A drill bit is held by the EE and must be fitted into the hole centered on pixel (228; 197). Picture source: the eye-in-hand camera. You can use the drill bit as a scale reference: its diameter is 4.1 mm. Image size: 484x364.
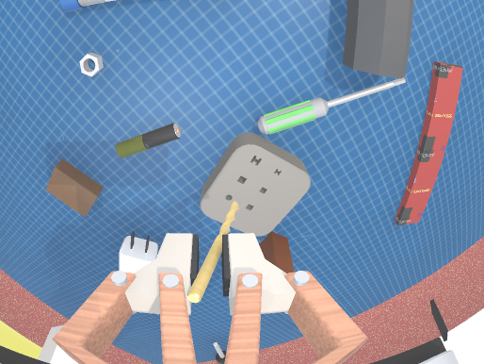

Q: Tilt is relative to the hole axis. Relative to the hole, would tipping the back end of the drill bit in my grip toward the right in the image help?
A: Yes
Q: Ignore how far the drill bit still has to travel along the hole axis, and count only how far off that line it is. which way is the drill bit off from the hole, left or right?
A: right
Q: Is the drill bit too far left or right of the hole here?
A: right
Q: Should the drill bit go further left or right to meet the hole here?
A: left
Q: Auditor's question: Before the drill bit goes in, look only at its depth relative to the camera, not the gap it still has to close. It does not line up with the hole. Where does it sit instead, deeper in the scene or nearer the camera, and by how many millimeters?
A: Nearer the camera, 26.9 mm
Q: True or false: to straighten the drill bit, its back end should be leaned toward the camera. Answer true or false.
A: false
